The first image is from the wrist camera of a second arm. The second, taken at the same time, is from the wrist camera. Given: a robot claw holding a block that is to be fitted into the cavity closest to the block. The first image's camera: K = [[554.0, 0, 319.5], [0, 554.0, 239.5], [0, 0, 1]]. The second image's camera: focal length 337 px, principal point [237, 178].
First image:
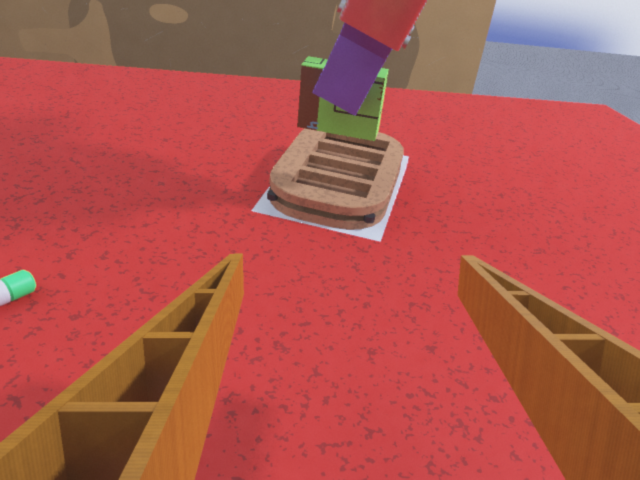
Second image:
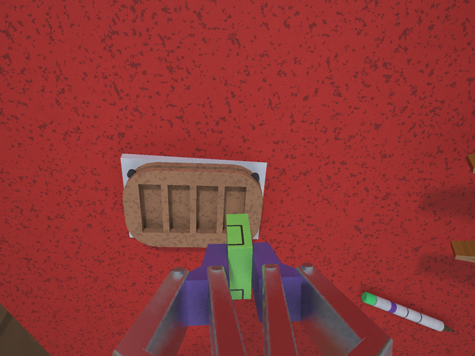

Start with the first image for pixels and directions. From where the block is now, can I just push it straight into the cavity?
Not yet. Turn the block 3° clockwise, as seen from its back end. Then push it straight in.
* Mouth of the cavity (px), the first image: [331, 183]
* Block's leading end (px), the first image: [338, 128]
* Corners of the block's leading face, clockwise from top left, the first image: [303, 117], [378, 130], [374, 141], [296, 127]
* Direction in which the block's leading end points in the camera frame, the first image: [-0.09, 0.81, 0.58]
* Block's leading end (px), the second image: [236, 239]
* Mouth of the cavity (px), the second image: [234, 211]
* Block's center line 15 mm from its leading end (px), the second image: [238, 257]
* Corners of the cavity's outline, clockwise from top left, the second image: [224, 186], [246, 186], [242, 233], [222, 233]
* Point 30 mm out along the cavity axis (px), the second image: [236, 242]
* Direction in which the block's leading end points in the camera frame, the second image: [-0.06, -0.48, 0.87]
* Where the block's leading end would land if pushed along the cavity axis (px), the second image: [234, 211]
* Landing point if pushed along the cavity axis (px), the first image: [331, 183]
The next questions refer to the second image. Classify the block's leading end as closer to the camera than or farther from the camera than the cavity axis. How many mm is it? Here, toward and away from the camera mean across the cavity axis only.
0.2 mm farther
